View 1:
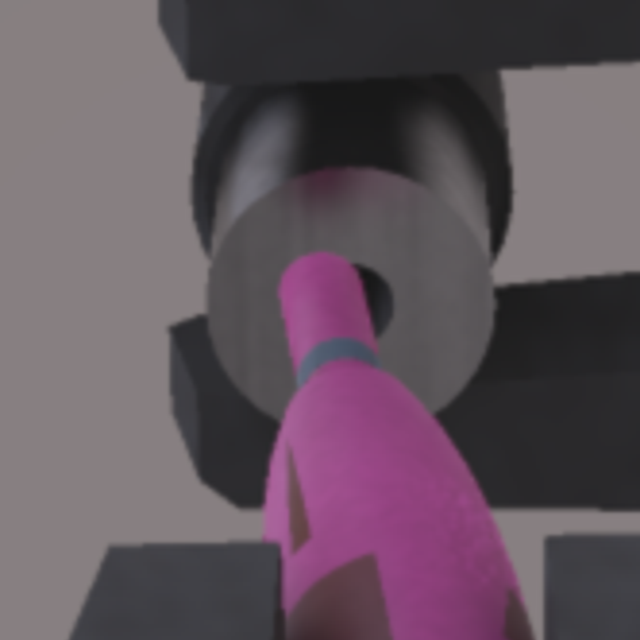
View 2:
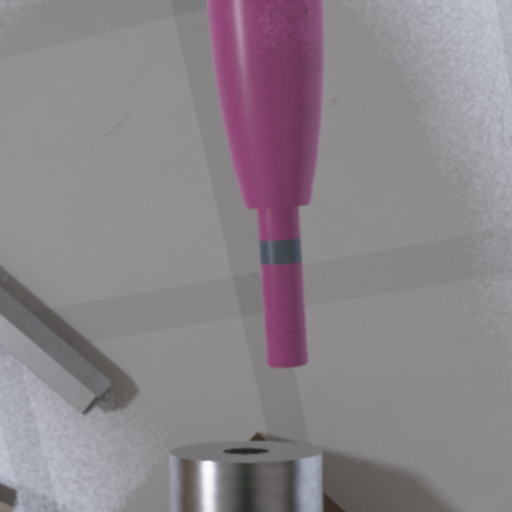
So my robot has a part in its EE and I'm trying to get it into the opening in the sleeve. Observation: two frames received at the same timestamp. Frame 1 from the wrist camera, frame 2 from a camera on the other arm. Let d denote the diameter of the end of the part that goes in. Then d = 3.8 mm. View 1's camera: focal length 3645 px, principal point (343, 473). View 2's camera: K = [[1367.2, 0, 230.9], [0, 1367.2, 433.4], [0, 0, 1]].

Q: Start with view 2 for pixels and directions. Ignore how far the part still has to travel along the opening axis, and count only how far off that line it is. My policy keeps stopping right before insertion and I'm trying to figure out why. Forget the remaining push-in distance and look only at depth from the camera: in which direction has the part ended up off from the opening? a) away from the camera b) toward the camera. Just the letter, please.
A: a
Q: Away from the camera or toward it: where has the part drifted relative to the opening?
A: Away from it
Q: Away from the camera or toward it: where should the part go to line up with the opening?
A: Toward it
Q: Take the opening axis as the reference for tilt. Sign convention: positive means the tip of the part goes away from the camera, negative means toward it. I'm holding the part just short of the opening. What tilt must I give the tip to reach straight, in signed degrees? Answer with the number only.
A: -6
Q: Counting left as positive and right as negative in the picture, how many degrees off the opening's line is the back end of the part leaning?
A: 3°
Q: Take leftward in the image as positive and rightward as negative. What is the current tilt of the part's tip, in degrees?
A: -3°
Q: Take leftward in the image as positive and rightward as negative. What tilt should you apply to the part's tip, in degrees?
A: 3°
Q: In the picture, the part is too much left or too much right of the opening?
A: Too much right
